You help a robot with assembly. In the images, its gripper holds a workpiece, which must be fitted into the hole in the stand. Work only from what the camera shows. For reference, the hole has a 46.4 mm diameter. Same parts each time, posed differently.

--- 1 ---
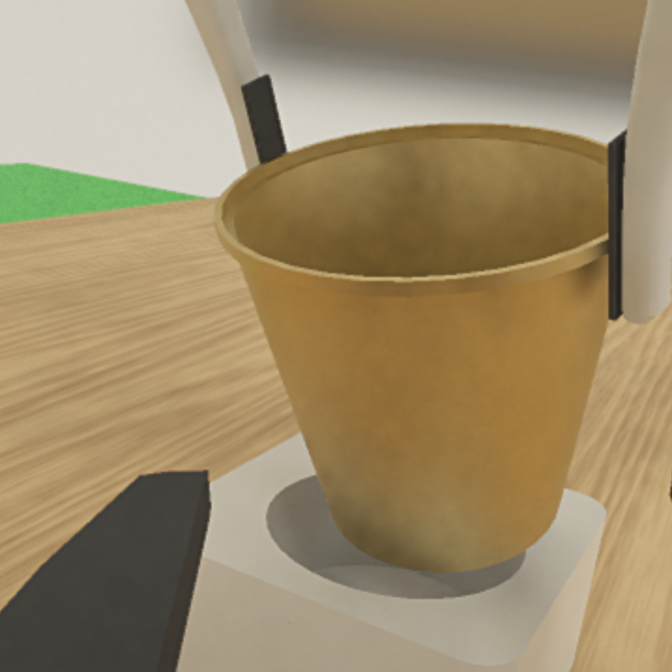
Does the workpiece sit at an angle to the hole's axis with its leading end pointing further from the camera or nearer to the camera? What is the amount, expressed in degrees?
Further, 14.6°
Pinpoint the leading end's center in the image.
(443, 490)
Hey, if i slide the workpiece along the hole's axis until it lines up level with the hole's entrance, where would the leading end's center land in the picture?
(436, 531)
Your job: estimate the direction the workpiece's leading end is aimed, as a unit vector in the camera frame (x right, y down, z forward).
[0.09, 0.85, 0.52]

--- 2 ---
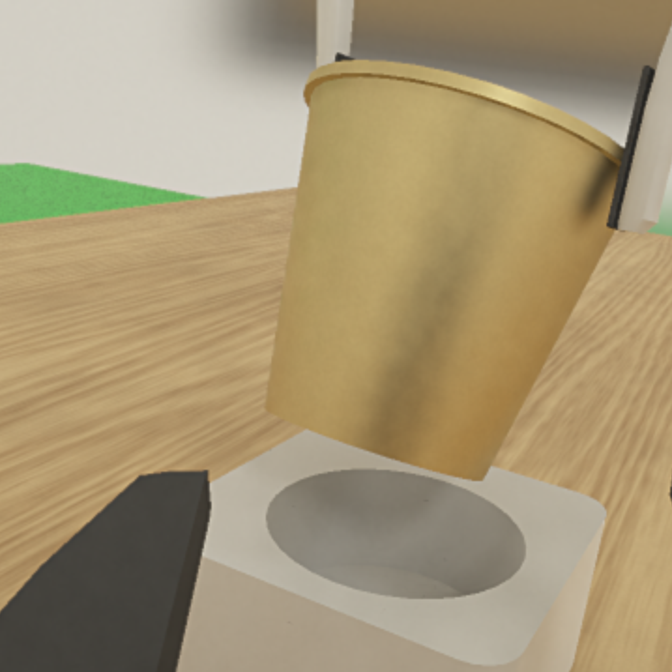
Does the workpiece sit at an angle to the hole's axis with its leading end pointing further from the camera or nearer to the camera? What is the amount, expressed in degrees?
Nearer, 18.7°
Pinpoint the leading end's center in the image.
(373, 443)
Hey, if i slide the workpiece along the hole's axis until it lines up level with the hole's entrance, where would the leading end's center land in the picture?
(364, 516)
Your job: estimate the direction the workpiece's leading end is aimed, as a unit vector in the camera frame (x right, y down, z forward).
[-0.31, 0.95, 0.00]

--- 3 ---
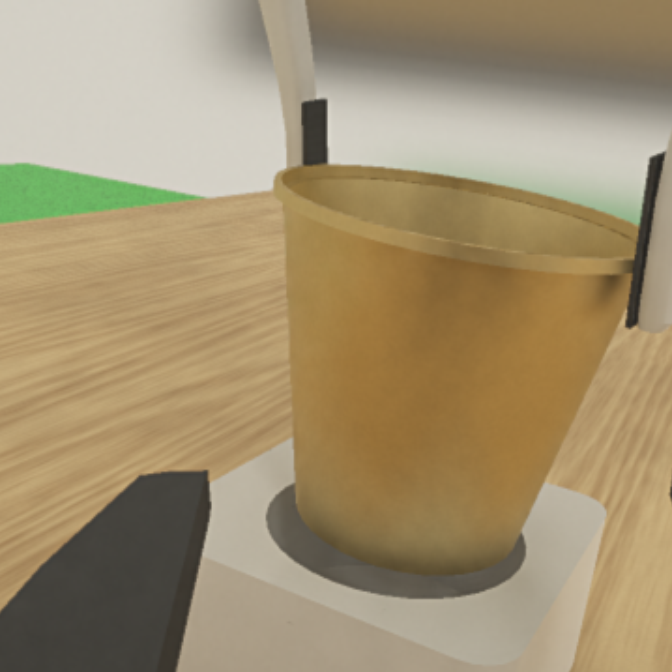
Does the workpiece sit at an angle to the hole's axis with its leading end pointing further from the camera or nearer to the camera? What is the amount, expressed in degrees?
Further, 2.2°
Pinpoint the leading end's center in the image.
(406, 510)
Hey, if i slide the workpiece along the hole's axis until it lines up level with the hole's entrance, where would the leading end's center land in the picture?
(405, 520)
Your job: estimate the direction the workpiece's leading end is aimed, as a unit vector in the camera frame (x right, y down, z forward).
[-0.16, 0.92, 0.35]

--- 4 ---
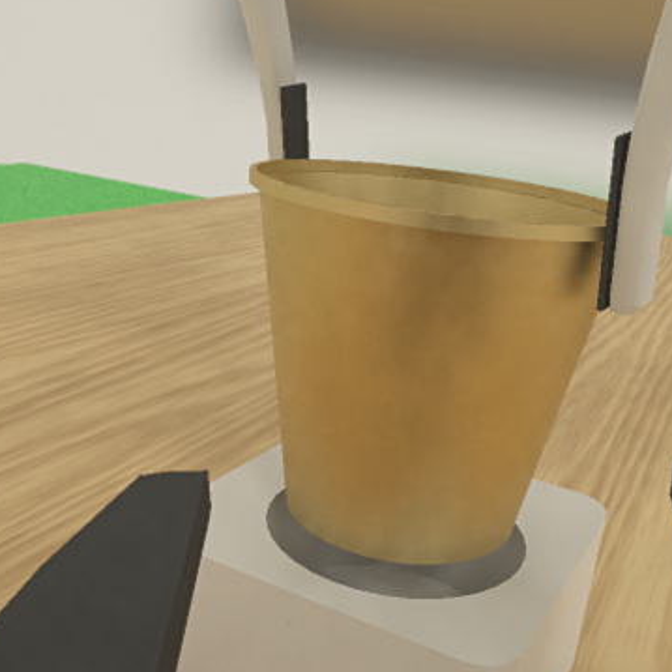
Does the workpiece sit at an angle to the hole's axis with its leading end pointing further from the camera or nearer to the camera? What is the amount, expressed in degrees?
0.0°
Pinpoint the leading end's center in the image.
(399, 504)
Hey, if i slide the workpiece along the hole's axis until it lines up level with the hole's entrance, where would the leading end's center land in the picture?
(396, 525)
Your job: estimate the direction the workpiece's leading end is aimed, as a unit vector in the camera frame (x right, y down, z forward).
[-0.12, 0.94, 0.31]

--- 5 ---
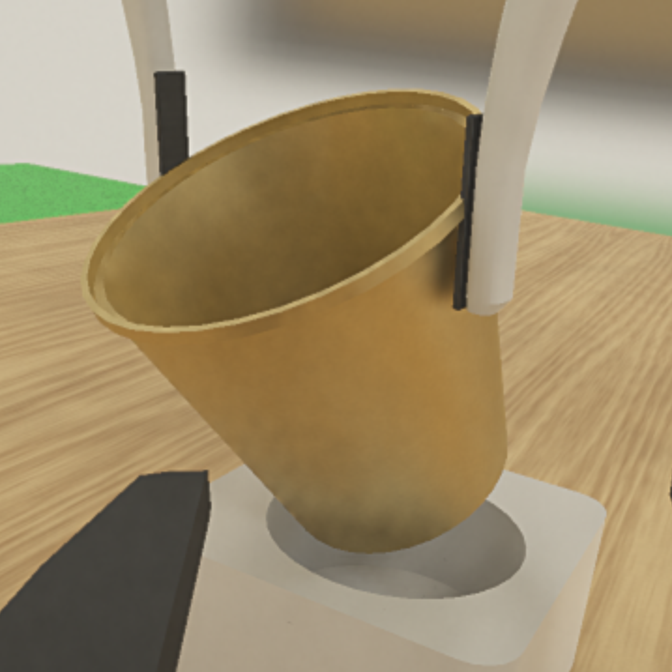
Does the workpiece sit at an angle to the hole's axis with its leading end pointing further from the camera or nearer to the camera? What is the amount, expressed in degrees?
Further, 23.2°
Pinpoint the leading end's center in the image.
(396, 462)
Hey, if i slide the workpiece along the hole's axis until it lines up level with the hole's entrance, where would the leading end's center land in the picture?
(389, 516)
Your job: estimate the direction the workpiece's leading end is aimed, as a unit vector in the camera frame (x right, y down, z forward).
[0.32, 0.74, 0.59]

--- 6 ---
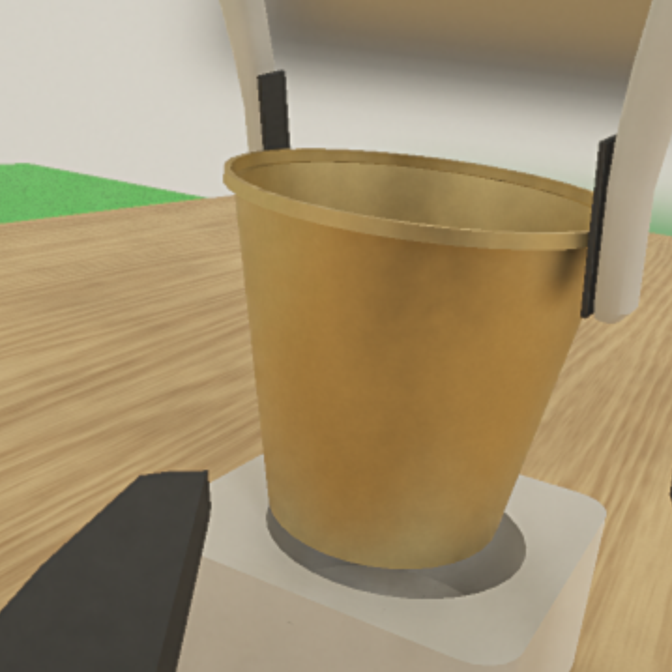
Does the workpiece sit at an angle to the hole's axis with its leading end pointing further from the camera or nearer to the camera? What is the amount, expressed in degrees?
Further, 3.2°
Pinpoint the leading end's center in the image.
(383, 502)
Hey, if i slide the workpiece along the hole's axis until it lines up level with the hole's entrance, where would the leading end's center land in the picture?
(379, 528)
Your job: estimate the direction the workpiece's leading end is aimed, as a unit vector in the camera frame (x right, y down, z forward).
[-0.11, 0.92, 0.36]
